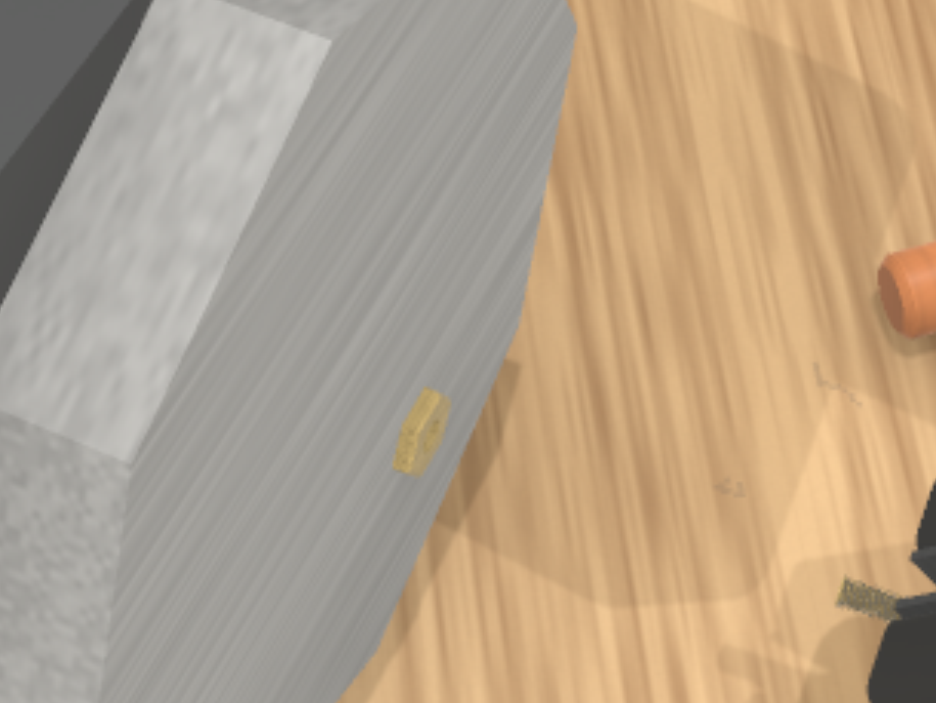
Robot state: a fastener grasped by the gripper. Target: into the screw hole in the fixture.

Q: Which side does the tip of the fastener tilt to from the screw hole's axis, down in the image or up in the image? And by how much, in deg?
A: down, 3.3 deg
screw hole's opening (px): (431, 436)
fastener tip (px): (839, 590)
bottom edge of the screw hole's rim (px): (424, 454)
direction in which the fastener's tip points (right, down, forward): [-0.95, -0.27, 0.18]
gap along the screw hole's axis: 41 mm
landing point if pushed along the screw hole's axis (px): (433, 428)
